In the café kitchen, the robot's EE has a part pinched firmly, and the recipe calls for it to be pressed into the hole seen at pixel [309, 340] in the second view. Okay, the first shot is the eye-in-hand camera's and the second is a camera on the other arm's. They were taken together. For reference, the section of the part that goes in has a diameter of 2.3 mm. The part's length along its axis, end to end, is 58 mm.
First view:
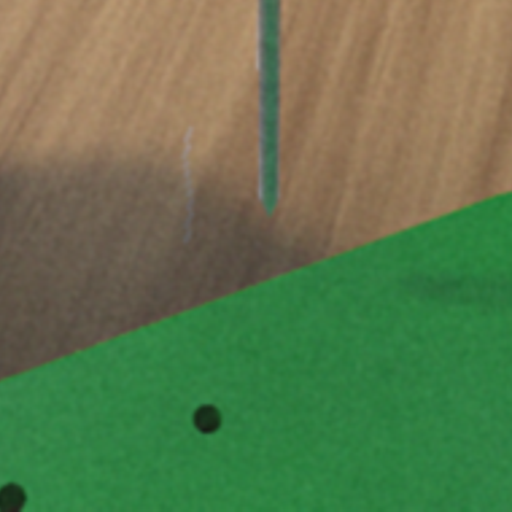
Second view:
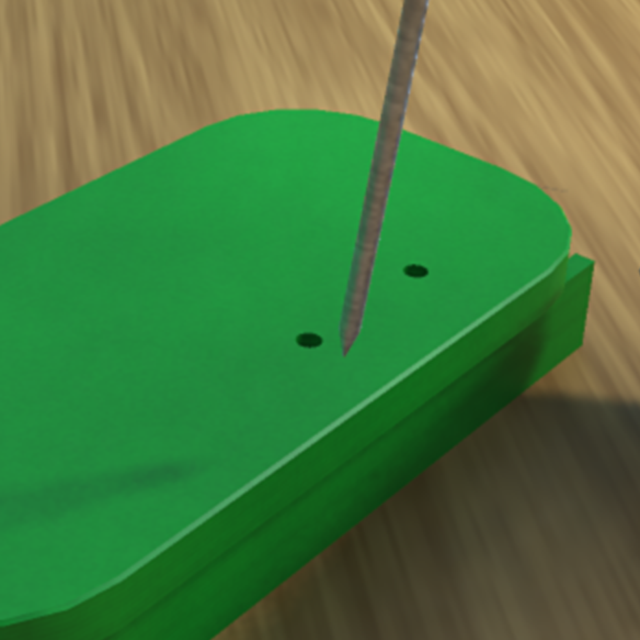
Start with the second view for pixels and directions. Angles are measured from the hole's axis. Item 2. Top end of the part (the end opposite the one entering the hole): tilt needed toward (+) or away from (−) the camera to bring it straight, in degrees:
-2°

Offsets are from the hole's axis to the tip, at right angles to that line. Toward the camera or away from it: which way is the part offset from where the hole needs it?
Toward

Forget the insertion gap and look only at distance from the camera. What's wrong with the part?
Too close to the camera.

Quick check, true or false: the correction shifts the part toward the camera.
False

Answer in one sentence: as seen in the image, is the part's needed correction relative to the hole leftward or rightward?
Its needed correction is leftward.

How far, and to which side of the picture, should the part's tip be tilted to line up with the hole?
6° to the right

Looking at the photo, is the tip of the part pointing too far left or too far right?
It's pointing too far left.

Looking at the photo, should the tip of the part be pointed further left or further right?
It should be pointed further right.
